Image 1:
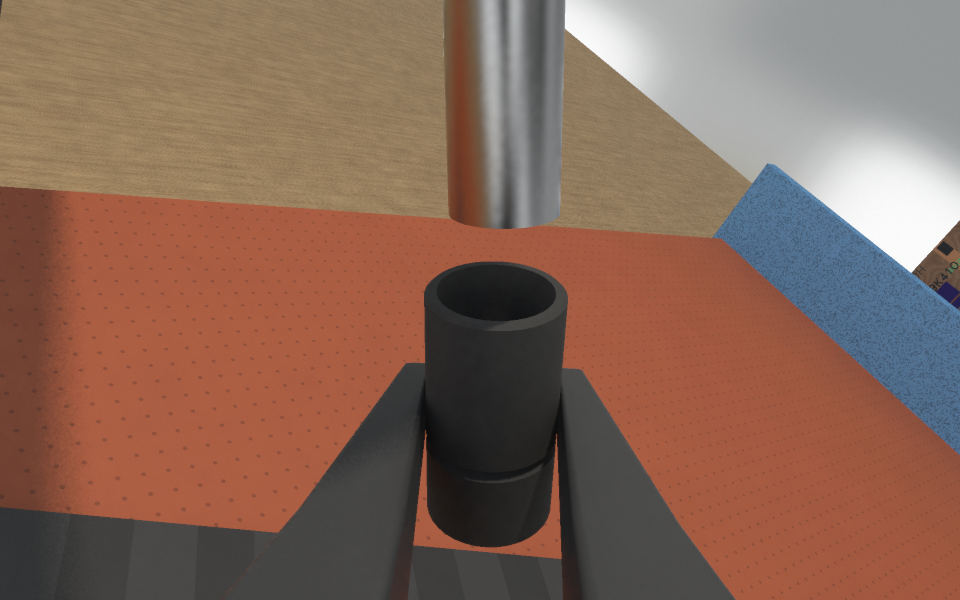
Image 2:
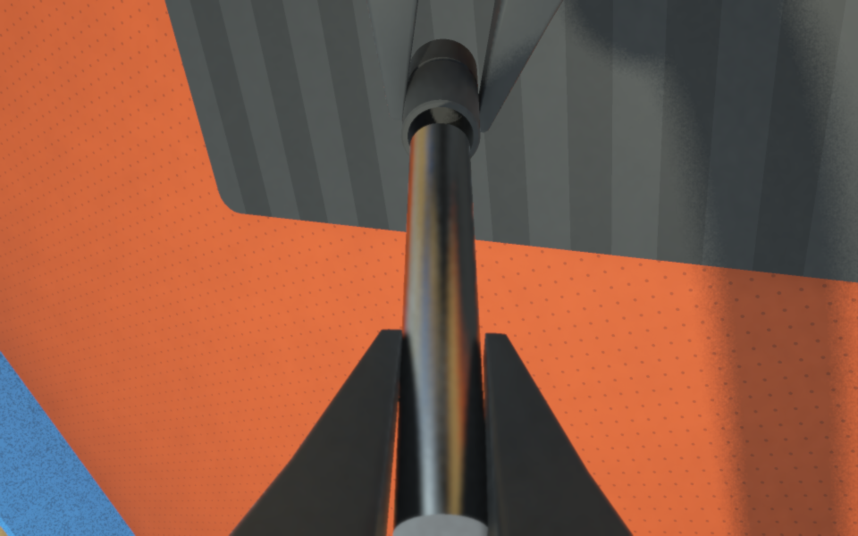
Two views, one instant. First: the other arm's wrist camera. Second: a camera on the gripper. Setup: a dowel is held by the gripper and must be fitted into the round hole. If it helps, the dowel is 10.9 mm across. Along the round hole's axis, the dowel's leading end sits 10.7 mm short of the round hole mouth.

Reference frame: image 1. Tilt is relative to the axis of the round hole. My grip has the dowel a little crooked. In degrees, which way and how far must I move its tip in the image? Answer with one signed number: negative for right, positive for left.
2°

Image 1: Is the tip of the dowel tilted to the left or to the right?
The tip is tilted to the right.

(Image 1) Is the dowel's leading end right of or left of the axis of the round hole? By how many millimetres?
Right, 0.5 mm

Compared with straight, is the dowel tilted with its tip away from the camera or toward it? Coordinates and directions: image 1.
It's tilted with its tip toward the camera.

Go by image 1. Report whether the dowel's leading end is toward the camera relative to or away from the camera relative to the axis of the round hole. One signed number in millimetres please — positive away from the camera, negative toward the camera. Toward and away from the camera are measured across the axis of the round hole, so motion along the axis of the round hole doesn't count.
-3.7

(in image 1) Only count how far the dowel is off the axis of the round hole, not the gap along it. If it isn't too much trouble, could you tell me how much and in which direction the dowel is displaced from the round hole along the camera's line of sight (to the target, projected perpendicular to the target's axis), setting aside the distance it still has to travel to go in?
3.7 mm toward the camera
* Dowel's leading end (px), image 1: [504, 212]
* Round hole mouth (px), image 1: [496, 291]
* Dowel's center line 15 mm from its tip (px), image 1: [503, 52]
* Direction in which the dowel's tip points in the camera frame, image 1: [0.01, 0.92, 0.38]
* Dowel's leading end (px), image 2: [439, 148]
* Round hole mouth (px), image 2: [440, 137]
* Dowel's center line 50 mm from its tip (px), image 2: [441, 374]
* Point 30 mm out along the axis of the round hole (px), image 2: [437, 227]
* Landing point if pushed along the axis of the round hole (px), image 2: [440, 120]
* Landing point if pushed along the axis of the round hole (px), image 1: [500, 307]

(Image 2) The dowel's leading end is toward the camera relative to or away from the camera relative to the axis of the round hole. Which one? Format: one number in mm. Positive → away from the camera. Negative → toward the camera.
-3.7
